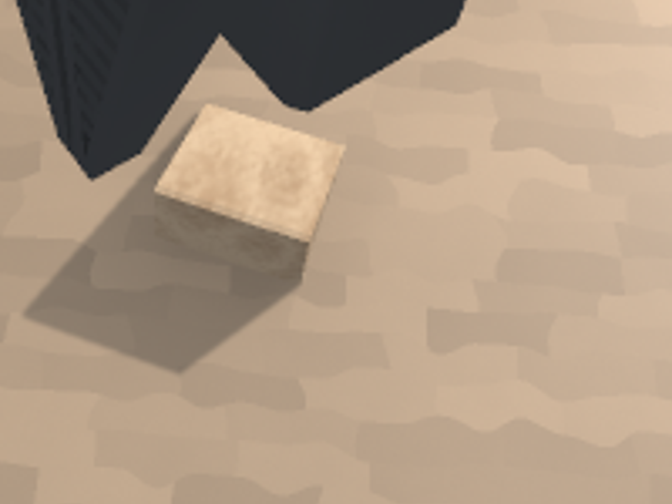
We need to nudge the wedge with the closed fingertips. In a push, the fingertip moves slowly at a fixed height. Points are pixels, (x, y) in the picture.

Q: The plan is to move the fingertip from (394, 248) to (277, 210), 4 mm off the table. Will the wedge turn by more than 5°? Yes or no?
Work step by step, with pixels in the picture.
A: In the picture, it goes mostly left.
The center of mass is at (246, 194). Projected to the push's height, it's at (245, 202).
The push's line passes through the center of mass.
Pushing left, through the center of mass, slides it with almost no turn.
Answer: No
